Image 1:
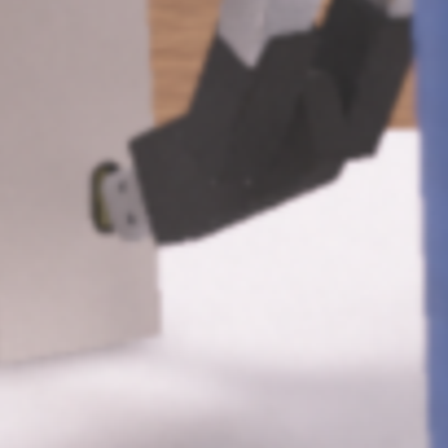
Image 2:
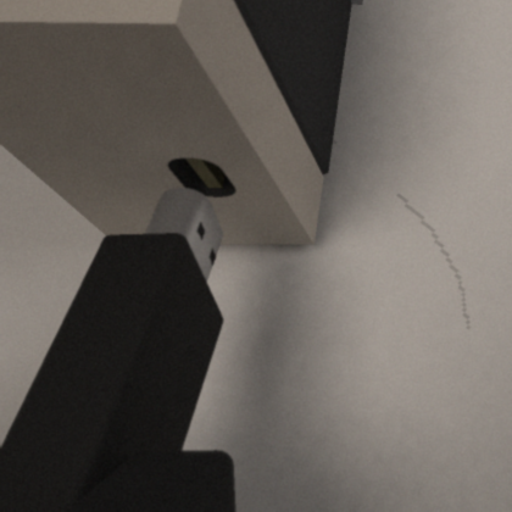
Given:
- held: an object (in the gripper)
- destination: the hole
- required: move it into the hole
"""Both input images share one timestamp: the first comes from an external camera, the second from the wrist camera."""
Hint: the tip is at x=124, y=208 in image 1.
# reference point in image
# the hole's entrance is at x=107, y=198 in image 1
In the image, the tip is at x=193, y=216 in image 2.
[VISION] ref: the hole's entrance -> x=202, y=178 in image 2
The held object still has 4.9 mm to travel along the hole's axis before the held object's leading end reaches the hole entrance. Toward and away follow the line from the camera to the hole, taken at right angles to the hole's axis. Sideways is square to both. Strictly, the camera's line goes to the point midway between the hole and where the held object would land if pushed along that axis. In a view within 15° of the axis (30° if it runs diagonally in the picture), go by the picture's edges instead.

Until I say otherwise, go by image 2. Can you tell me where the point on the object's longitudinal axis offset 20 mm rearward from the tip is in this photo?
x=140, y=348
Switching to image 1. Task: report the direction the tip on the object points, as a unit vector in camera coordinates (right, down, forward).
[-0.51, 0.25, 0.82]
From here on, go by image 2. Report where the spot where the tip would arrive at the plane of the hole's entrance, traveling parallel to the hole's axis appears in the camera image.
x=200, y=182
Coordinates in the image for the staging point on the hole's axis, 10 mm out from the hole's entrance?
x=187, y=250
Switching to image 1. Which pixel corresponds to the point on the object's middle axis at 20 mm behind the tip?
x=202, y=173
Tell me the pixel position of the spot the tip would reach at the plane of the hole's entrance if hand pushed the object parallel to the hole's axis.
x=104, y=205
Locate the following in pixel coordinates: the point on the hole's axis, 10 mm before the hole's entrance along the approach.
x=148, y=203
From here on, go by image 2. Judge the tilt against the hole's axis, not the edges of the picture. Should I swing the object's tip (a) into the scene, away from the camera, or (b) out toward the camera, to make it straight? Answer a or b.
b
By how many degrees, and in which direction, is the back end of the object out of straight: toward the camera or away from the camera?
18°, toward the camera
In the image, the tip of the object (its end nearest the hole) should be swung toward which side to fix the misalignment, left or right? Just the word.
left
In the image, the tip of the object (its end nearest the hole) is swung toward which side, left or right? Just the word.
right
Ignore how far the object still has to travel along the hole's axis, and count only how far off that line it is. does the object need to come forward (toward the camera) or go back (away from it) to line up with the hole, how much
forward, 1.2 mm
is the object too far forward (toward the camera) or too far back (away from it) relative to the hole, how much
too far back, 1.2 mm
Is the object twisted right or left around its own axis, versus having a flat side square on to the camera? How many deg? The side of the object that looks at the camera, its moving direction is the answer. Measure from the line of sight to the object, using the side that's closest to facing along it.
30 degrees left
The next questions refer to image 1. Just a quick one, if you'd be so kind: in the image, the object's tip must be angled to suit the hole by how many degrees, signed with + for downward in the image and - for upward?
-19°
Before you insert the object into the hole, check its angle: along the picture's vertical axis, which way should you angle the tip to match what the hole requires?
Up
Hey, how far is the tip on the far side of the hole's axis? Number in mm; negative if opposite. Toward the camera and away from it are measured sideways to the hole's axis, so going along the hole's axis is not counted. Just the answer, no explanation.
-0.4
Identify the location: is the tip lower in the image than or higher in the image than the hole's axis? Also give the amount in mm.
1.2 mm lower
